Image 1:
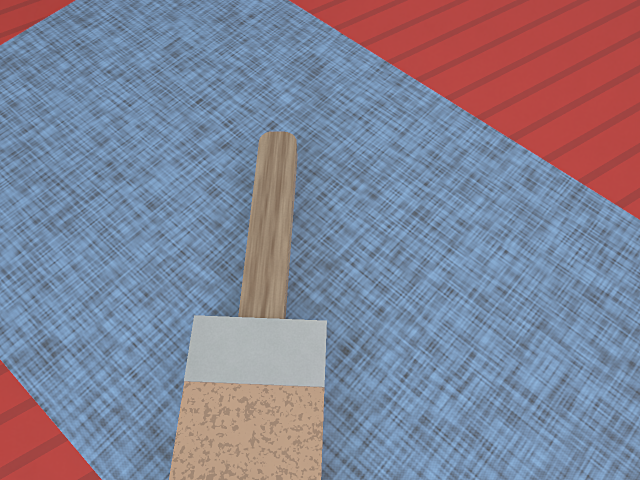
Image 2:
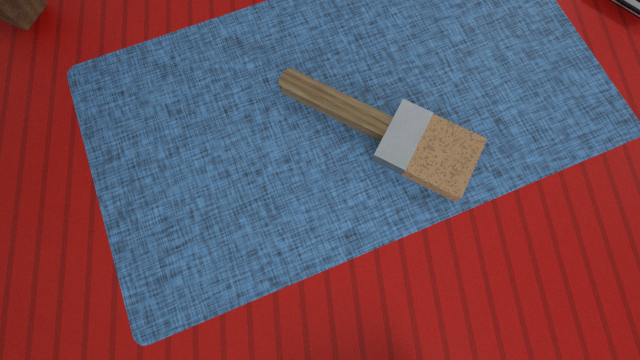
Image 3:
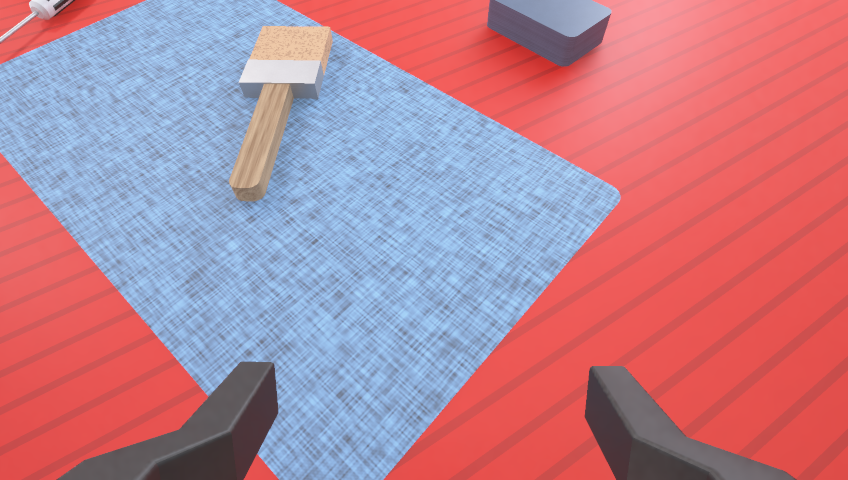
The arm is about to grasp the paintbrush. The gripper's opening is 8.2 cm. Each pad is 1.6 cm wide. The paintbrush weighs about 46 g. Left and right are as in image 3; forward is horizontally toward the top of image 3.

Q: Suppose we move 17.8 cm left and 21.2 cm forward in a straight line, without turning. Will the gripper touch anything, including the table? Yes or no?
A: No
